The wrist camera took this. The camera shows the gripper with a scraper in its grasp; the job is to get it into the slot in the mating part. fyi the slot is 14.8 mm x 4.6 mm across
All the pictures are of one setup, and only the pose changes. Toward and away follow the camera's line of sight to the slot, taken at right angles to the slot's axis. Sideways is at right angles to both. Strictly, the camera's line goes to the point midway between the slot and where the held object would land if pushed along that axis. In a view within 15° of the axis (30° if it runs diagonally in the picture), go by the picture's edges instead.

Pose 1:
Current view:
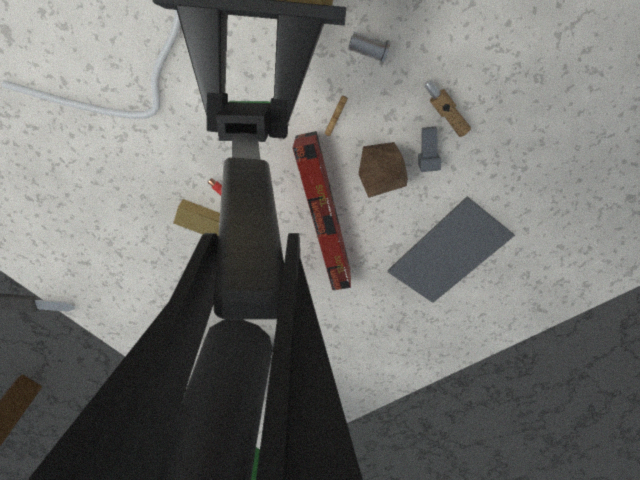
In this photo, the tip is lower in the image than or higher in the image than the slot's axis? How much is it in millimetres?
1.7 mm lower
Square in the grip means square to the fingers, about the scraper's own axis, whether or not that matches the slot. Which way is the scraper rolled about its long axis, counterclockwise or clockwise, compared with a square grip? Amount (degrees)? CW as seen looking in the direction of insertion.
9° clockwise
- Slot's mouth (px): [240, 128]
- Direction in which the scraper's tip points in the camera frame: [-0.16, -0.53, 0.83]

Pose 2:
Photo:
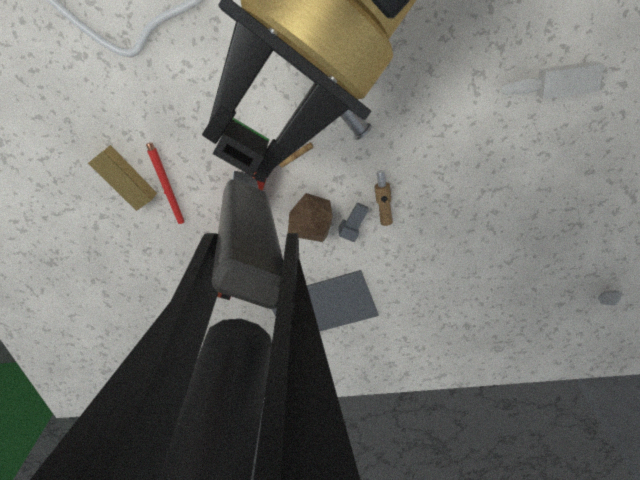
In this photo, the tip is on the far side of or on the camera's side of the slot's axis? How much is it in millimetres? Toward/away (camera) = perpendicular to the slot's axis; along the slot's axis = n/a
4.1 mm to the far side
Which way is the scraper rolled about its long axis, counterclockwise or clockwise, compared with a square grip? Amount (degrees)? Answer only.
26° clockwise
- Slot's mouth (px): [238, 155]
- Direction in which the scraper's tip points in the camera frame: [-0.17, -0.35, 0.92]

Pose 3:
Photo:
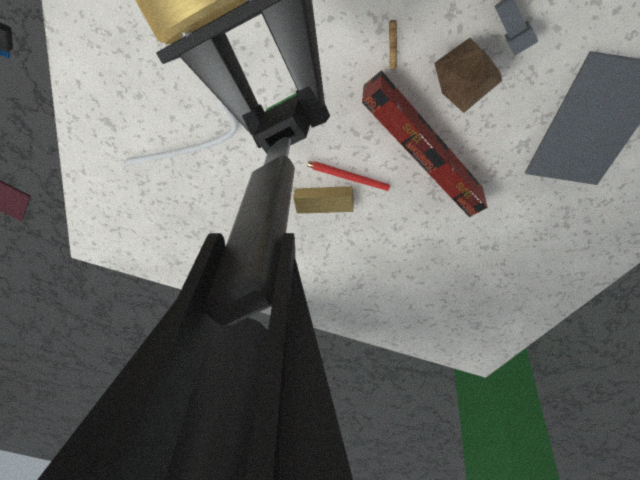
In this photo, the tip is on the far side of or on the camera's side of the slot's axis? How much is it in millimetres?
0.7 mm to the far side
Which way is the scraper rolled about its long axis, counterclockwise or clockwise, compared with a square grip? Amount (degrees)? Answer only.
30° counterclockwise
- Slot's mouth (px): [279, 137]
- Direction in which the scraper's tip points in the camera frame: [0.00, -0.51, 0.86]

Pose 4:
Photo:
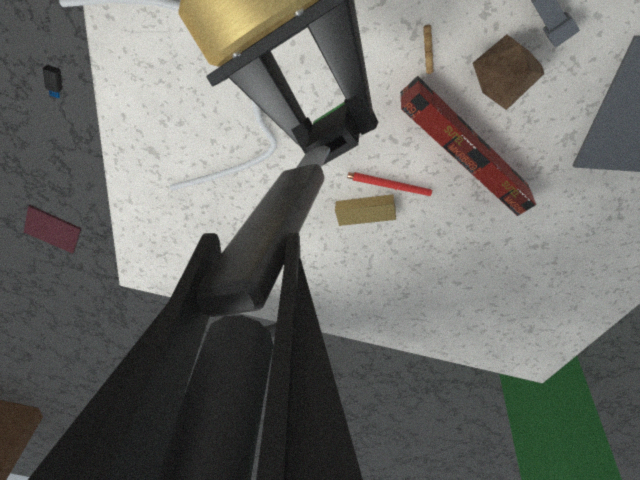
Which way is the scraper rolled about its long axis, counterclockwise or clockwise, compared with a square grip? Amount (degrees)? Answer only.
17° counterclockwise
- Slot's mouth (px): [331, 146]
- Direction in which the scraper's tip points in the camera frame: [0.18, -0.47, 0.86]

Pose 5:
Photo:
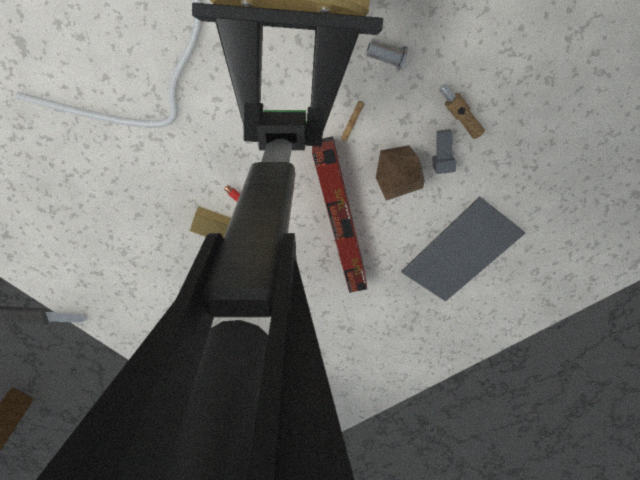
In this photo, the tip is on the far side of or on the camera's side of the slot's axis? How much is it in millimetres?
0.0 mm
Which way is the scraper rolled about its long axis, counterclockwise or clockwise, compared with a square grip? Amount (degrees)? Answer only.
0°
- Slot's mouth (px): [281, 138]
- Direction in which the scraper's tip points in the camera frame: [0.00, -0.51, 0.86]

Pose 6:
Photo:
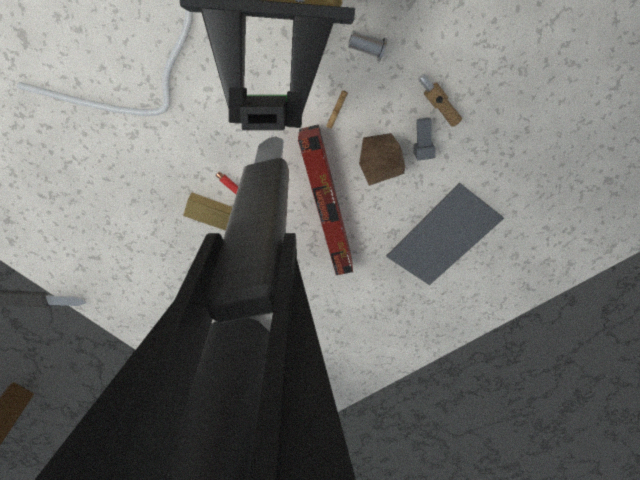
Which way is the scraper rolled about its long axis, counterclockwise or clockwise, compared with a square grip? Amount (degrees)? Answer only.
13° counterclockwise
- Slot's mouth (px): [262, 119]
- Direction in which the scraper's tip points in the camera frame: [-0.04, -0.52, 0.85]

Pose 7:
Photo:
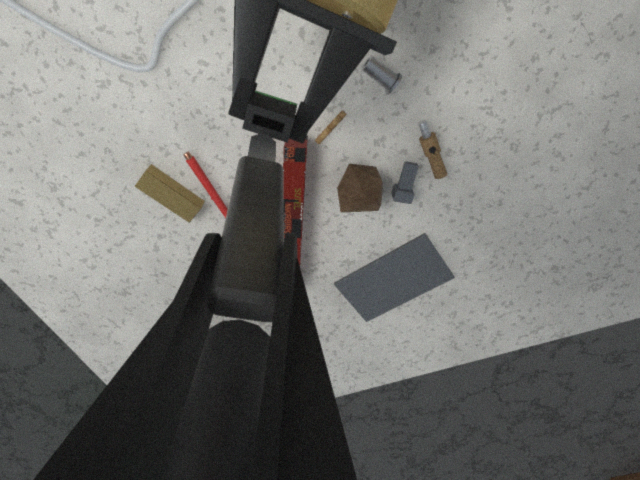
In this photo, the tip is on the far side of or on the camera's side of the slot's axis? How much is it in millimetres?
5.0 mm to the far side
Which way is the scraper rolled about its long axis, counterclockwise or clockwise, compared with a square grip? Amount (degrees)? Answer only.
15° clockwise
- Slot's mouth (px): [268, 123]
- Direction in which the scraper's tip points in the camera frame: [-0.07, -0.53, 0.84]

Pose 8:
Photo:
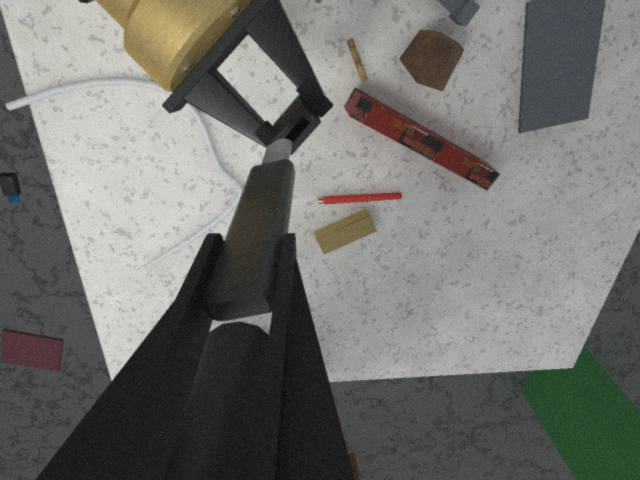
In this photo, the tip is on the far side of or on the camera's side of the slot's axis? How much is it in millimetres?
0.7 mm to the far side
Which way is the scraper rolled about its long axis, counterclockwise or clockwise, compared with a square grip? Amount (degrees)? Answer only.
13° counterclockwise
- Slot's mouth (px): [296, 131]
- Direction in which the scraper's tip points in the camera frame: [0.00, -0.51, 0.86]
